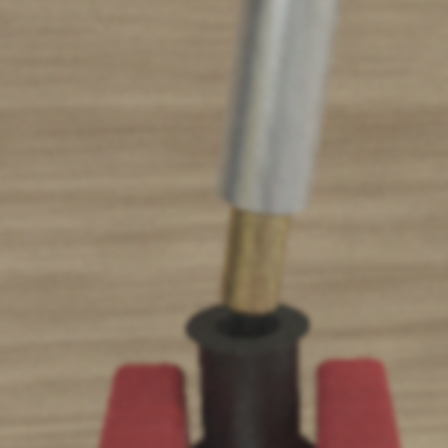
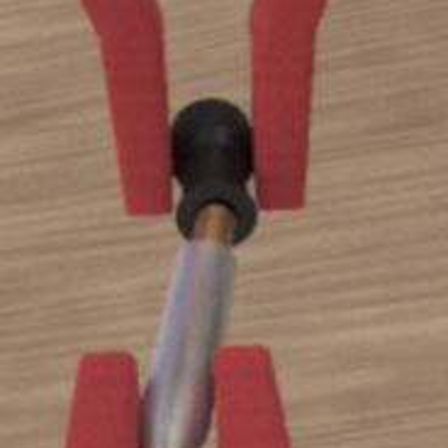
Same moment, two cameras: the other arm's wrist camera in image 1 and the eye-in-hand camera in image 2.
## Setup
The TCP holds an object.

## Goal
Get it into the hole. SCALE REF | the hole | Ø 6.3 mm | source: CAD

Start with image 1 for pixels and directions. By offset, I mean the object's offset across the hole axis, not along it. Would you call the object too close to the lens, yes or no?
Yes

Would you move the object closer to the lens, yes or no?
No

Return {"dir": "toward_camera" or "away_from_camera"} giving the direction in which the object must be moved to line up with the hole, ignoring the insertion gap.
{"dir": "away_from_camera"}

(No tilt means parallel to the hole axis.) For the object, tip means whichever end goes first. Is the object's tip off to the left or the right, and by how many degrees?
The left, 9°

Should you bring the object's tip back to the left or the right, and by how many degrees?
The right, 9°

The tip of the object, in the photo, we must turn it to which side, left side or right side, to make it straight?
right
